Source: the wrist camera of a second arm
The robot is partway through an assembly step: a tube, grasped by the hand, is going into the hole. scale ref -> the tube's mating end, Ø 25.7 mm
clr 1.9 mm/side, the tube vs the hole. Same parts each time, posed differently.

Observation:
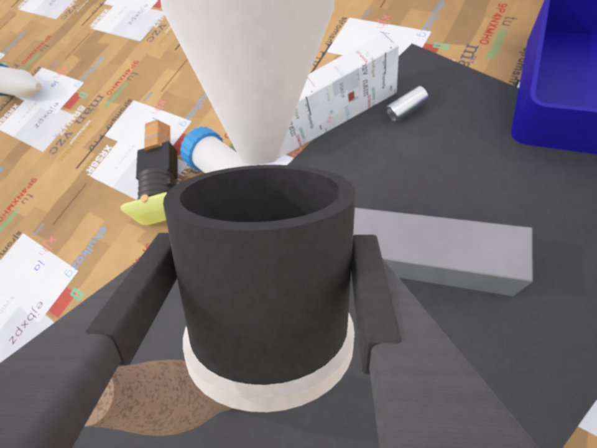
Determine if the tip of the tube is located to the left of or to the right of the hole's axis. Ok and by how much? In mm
0.0 mm

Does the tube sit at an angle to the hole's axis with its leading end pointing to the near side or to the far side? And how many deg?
0.0°

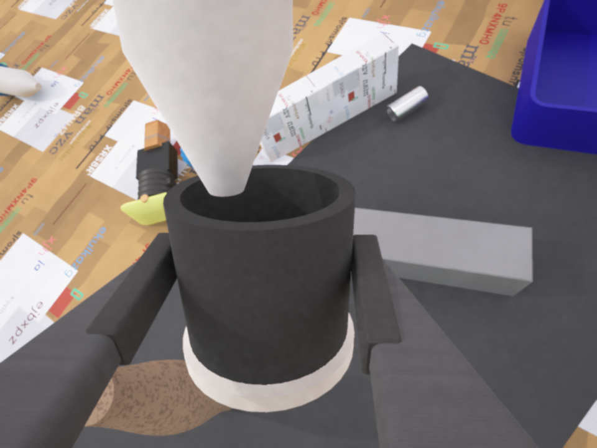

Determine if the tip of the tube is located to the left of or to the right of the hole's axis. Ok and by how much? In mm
Left, 6.4 mm

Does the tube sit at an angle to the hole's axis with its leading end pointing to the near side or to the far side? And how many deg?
0.0°

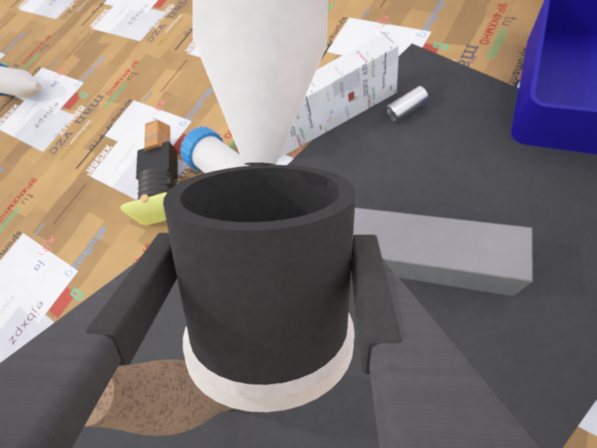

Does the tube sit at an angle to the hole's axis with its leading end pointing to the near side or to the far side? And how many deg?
Near side, 21.5°

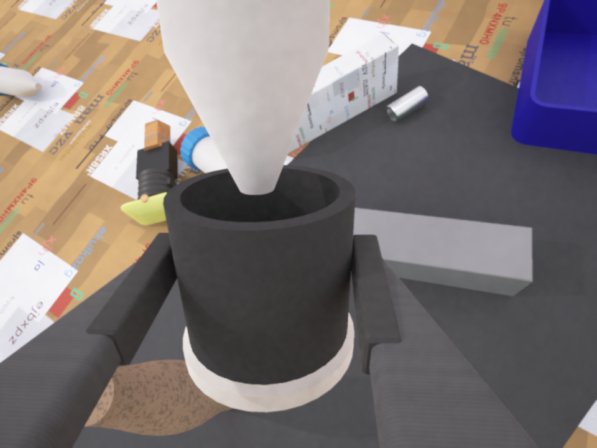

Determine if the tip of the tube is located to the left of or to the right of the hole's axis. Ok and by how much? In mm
Left, 0.8 mm

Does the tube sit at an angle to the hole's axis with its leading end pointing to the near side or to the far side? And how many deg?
Near side, 0.4°

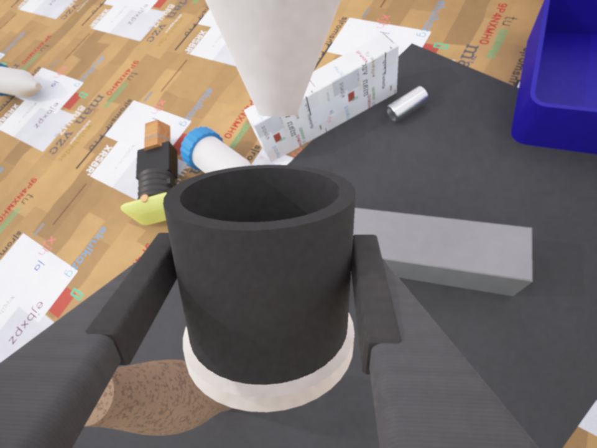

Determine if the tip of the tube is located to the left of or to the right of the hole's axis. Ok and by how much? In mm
Right, 3.7 mm

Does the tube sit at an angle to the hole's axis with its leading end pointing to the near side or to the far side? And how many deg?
0.0°

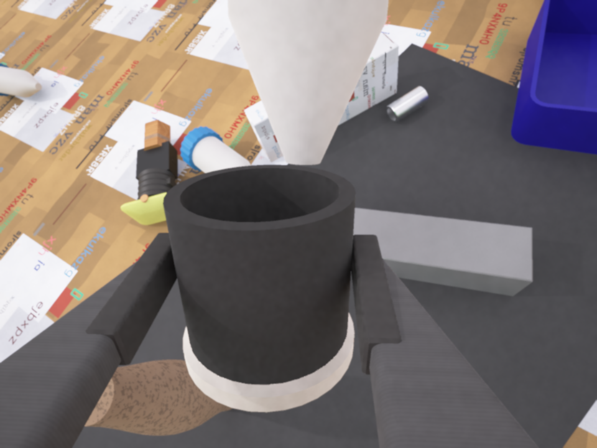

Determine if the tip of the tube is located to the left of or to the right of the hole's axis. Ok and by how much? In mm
Right, 8.0 mm

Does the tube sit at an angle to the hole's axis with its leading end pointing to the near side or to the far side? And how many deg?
Near side, 6.8°

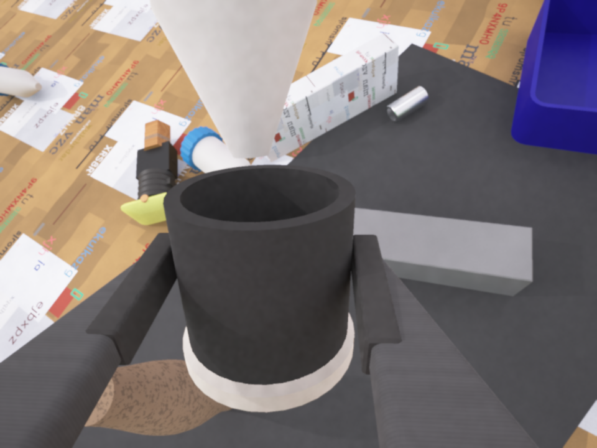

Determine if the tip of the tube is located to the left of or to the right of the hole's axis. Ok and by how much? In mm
Left, 1.4 mm

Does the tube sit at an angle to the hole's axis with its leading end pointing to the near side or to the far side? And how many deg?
Near side, 7.5°

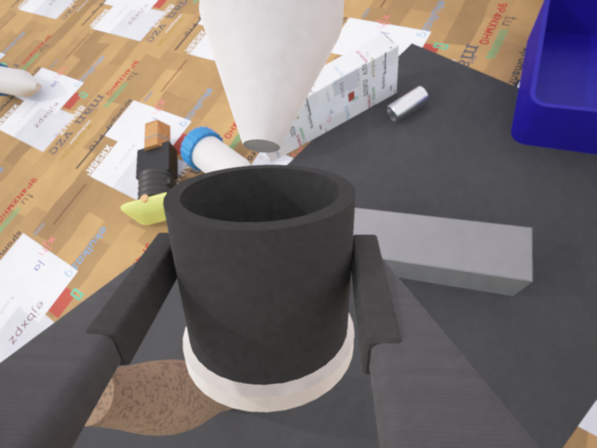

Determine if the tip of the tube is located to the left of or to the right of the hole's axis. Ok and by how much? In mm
Right, 0.5 mm

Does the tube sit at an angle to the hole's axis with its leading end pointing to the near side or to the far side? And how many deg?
Near side, 32.6°
